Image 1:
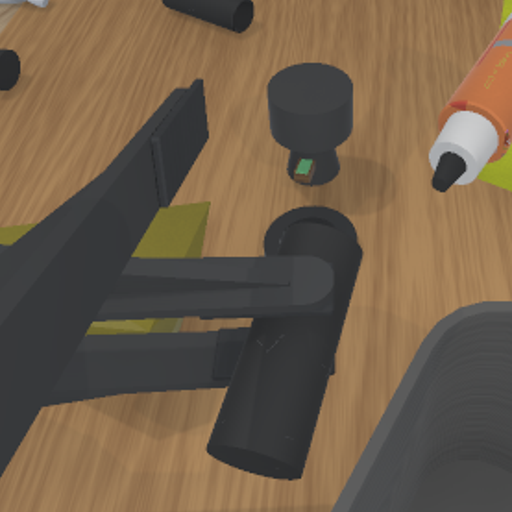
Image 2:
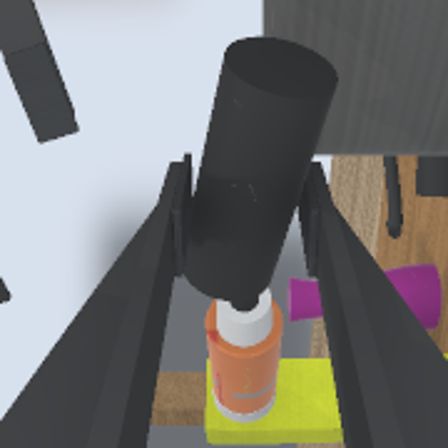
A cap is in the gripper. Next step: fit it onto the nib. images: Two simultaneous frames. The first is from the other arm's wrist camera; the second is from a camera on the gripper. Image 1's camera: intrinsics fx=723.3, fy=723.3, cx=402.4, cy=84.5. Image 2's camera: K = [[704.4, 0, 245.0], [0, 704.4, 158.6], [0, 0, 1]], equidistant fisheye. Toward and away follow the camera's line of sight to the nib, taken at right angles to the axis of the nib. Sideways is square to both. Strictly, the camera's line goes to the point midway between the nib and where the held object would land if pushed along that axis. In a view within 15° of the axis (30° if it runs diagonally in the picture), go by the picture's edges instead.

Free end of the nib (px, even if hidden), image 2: [244, 282]
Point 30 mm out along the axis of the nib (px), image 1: [381, 275]
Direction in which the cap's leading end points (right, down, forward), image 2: [-0.21, 0.78, 0.59]
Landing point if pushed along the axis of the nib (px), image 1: [389, 156]
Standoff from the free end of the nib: 30.9 mm
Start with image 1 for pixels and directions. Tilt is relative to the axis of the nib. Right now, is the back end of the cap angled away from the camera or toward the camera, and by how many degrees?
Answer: Away from the camera, 6.1 degrees
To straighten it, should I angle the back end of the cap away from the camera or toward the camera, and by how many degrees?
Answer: Toward the camera, 6.1 degrees
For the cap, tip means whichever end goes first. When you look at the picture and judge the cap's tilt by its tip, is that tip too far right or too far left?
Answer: The tip is too far left.
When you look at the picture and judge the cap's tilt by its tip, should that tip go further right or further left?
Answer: The tip should go further right.
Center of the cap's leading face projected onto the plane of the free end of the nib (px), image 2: [229, 335]
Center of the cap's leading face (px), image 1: [323, 244]
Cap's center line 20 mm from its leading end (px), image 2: [248, 185]
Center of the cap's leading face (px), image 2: [226, 267]
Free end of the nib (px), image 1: [439, 185]
